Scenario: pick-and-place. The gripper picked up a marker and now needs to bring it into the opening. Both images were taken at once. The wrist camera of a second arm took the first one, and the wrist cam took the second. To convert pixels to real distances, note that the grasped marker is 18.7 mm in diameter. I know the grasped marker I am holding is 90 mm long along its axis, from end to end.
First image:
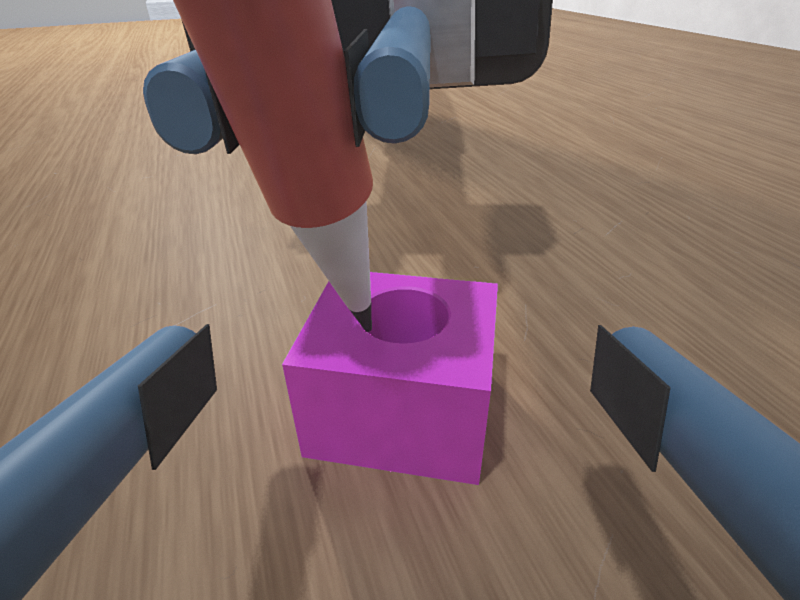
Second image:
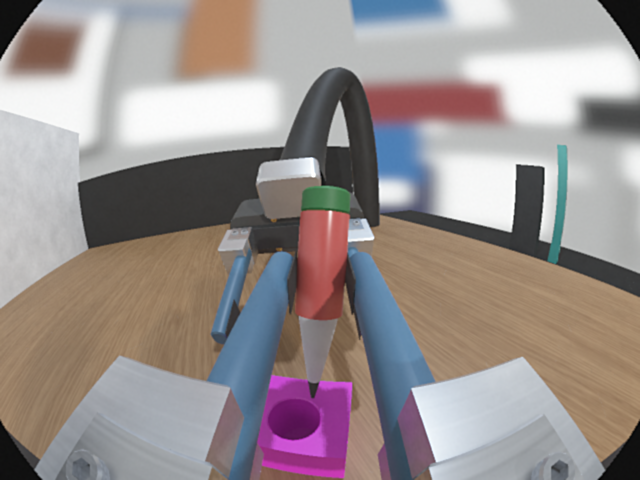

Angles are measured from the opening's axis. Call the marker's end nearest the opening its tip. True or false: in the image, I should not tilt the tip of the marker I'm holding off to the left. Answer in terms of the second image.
True

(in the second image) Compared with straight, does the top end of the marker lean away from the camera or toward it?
away

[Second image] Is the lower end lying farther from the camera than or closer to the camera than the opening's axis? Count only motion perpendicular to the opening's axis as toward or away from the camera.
Farther

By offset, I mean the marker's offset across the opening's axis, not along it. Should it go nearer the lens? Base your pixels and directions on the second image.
Yes
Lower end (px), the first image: (368, 328)
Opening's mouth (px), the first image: (403, 312)
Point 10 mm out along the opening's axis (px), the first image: (403, 280)
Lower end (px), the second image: (312, 397)
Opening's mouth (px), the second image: (293, 417)
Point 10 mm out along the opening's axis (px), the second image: (290, 406)
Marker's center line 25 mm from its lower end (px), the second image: (315, 351)
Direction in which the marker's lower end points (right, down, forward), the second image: [-0.06, 1.00, -0.01]
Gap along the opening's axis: 2.7 mm
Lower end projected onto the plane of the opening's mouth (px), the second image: (313, 400)
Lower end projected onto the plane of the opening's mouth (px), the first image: (368, 337)
